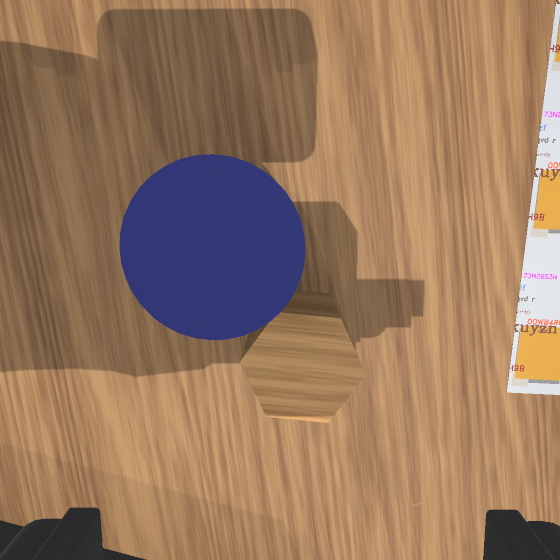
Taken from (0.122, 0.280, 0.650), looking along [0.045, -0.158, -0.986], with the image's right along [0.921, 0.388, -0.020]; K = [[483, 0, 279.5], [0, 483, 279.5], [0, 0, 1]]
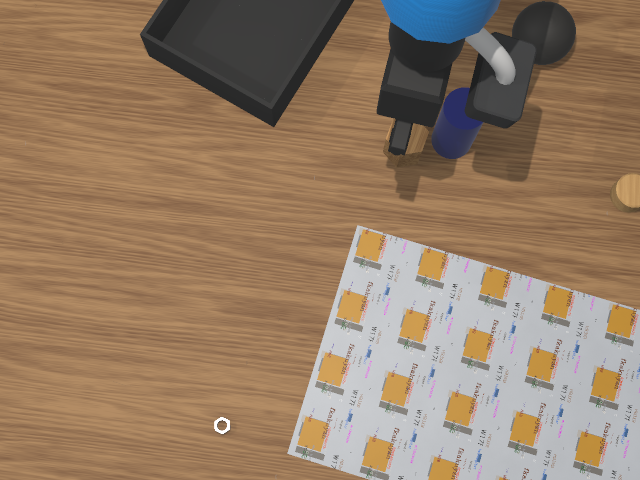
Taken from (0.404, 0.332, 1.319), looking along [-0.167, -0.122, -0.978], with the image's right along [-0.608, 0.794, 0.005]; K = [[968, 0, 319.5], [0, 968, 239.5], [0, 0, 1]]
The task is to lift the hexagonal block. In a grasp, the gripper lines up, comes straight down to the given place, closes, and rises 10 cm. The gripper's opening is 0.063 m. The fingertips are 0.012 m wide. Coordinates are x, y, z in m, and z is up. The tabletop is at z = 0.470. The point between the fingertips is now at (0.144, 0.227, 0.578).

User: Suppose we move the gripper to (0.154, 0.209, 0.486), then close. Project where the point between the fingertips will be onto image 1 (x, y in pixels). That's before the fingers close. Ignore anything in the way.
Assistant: (296, 419)

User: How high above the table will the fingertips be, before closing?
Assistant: 0.016 m

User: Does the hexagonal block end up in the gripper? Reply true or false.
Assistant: false
